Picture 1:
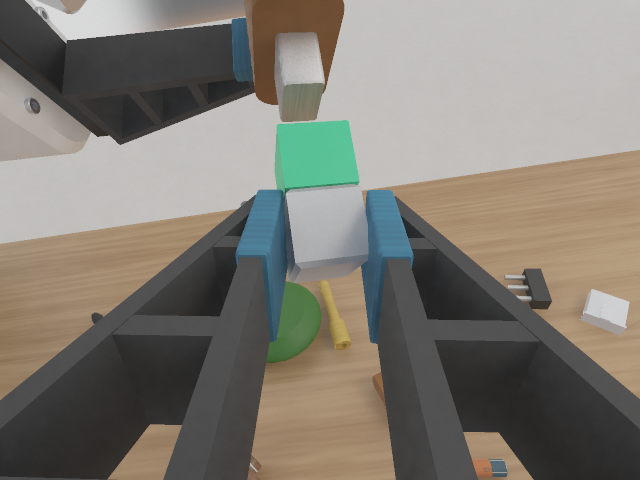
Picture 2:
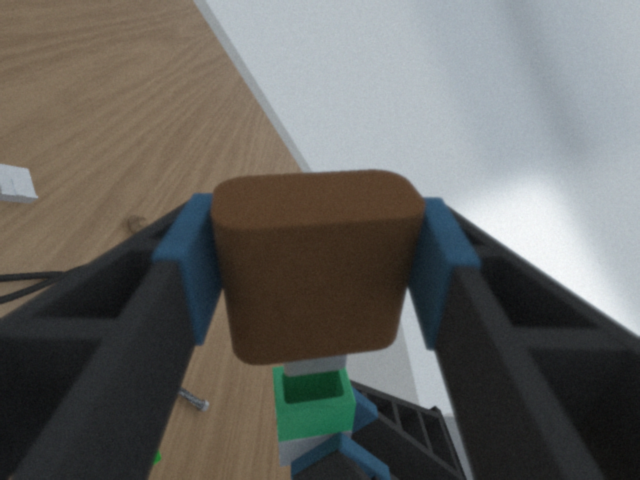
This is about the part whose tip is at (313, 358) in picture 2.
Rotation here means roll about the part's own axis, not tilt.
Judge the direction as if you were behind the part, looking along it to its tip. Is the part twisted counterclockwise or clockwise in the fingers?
Counterclockwise

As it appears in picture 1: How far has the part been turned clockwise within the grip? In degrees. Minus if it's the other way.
+11
